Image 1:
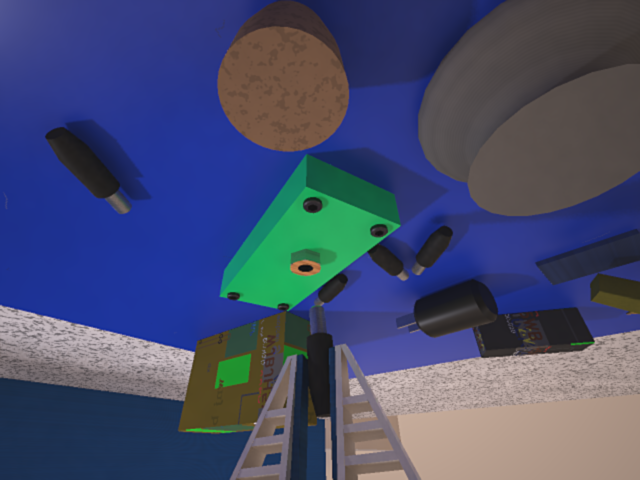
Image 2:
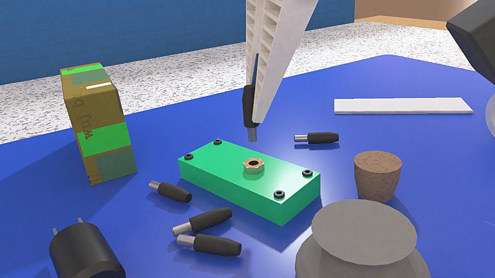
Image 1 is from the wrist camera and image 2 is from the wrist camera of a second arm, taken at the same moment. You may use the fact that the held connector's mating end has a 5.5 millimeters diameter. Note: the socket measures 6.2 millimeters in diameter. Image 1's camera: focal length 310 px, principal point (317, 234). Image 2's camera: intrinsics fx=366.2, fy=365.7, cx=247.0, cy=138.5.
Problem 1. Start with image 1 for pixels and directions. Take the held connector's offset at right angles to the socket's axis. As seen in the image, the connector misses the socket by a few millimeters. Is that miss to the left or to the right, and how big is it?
To the right, 4 mm
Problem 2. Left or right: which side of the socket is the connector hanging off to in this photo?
right
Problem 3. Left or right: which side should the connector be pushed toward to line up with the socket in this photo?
left
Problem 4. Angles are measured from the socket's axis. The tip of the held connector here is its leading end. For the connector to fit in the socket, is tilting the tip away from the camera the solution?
No
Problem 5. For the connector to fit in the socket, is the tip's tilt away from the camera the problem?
Yes
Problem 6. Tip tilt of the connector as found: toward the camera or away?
As found, the tip is tilted 2° away from the camera.
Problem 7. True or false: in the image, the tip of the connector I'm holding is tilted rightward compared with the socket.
False
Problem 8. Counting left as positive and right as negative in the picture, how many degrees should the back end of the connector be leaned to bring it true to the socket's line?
4°
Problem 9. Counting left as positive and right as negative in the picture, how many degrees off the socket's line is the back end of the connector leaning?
-4°
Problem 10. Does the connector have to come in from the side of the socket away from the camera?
No
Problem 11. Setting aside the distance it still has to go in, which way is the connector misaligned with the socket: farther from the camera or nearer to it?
Nearer
